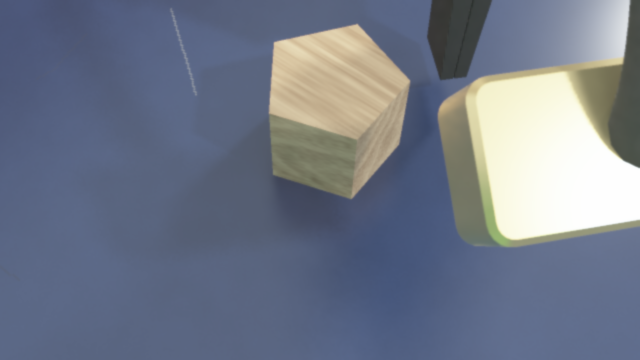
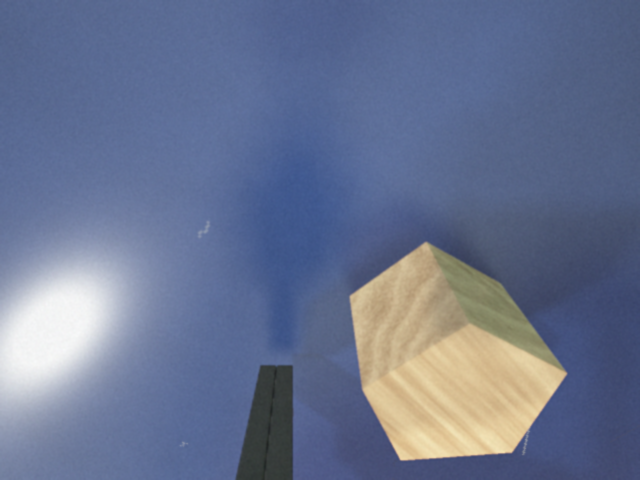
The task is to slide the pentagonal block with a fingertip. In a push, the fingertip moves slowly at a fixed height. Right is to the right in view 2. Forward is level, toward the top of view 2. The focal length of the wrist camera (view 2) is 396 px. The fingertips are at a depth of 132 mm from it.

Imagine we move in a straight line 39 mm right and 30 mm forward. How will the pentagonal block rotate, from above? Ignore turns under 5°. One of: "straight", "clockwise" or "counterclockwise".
clockwise
